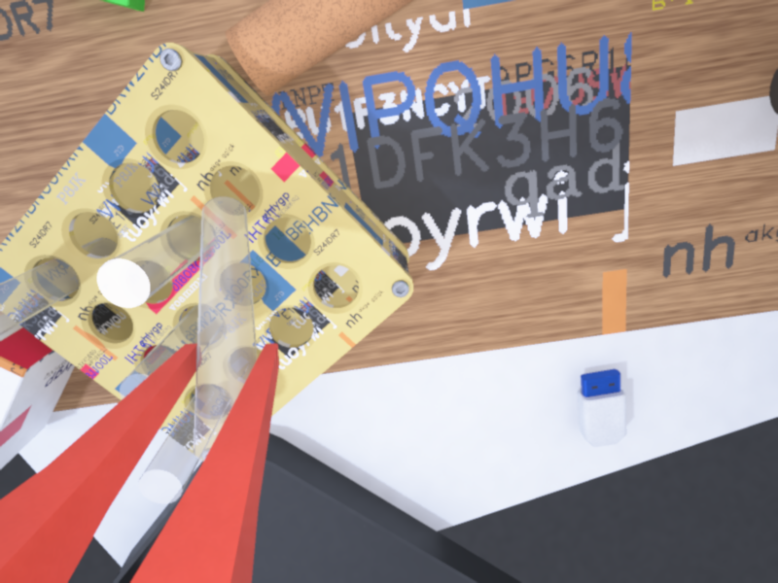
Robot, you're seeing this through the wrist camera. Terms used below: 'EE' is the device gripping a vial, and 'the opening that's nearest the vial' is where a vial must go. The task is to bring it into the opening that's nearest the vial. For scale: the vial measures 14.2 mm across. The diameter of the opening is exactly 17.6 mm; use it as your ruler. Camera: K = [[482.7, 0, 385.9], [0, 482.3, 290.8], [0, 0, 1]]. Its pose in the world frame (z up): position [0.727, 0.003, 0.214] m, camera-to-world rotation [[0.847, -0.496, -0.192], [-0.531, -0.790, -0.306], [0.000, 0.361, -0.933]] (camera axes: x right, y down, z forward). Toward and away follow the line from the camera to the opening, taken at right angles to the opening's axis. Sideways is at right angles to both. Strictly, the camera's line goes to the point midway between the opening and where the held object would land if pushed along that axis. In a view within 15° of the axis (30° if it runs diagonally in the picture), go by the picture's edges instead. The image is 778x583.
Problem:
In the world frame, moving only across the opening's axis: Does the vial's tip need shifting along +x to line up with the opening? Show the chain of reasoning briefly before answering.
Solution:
Move down in the image ≈ -4.4 mm, along [-0.04, -1.00, 0.00]
Move farther from the camera ≈ -2.4 mm, along [-1.00, 0.04, 0.00]
x: -4.4 × -0.04 + -2.4 × -1.0 = 2.6 mm
Final answer: Yes
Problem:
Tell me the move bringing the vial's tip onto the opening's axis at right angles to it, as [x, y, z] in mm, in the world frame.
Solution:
[2.5, 4.3, 0.0]
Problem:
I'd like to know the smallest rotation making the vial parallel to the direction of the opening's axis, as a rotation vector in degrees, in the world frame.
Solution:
[-28, 1, 0]
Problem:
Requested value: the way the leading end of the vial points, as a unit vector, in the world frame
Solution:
[0.02, 0.47, -0.88]
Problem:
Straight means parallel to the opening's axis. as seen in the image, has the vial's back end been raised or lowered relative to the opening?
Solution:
it's been lowered.
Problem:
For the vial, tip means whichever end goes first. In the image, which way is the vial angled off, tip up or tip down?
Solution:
Tip up
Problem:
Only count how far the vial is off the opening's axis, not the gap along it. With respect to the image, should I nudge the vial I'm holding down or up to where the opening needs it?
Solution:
up
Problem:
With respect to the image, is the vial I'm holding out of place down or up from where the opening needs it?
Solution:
down
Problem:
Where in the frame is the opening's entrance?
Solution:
(233, 191)
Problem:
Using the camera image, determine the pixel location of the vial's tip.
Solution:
(224, 213)
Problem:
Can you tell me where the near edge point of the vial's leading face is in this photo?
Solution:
(240, 203)
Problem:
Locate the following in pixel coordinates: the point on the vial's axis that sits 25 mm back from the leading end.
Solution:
(225, 262)
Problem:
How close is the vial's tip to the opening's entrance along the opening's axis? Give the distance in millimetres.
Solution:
12.2 mm
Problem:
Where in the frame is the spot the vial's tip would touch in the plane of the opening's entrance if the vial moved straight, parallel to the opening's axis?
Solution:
(235, 205)
